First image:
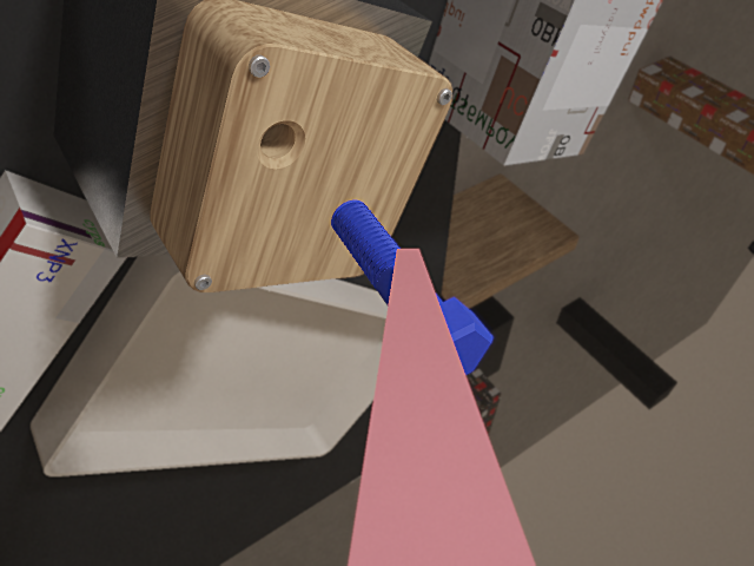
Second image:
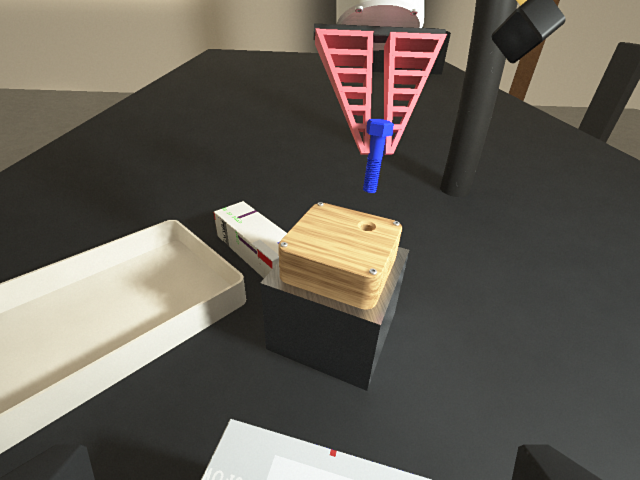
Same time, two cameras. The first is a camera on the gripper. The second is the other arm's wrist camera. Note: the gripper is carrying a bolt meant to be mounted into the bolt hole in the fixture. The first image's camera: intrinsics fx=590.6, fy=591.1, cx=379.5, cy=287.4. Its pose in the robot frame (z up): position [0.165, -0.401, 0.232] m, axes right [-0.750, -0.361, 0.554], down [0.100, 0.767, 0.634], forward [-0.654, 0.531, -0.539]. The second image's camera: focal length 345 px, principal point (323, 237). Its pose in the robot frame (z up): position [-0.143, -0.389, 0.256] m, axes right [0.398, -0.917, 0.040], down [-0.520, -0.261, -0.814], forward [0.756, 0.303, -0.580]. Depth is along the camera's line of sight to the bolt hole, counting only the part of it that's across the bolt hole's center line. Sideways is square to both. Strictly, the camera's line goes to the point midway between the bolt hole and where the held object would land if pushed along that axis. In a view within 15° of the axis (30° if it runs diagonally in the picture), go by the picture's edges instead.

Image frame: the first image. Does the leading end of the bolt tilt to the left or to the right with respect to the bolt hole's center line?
Right

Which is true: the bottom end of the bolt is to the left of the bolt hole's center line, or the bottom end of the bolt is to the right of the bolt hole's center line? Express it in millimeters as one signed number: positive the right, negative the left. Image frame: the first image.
0.4

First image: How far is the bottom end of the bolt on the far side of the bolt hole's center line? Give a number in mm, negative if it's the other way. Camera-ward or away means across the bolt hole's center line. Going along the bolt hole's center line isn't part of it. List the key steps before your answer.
The first image: leading end at (349, 216), bolt hole at (281, 145)
The second image: leading end at (369, 190), bolt hole at (366, 225)
Let g be the gap along the axis, d the offset away from the first image's camera, and s the offset to the right in the first image
s ≈ 0.4 mm
In the first image it looks 22.6 mm out along the axis: 0.66 g + 0.75 d = 22.6
In the second image it looks 25.6 mm out along the axis: 0.84 g - 0.35 d - 0.41 s = 25.6
Solving: g = 31.6 mm, d = 2.3 mm
Answer: 2.3

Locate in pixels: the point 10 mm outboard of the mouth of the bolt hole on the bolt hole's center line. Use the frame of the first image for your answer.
(299, 165)

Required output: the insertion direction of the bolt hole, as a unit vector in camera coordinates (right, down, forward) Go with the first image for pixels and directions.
[-0.55, -0.63, 0.54]

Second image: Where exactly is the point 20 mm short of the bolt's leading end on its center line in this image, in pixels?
(373, 163)

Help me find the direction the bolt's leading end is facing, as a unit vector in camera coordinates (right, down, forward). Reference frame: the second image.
[-0.09, 0.87, 0.48]

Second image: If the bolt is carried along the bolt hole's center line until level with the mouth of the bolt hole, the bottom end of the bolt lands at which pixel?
(364, 226)

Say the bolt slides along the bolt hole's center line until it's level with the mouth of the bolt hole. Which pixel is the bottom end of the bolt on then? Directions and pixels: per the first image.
(287, 149)

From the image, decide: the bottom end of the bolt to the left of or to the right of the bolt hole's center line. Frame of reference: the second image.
Left

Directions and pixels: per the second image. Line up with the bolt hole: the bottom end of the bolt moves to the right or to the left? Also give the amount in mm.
Right, 1.5 mm
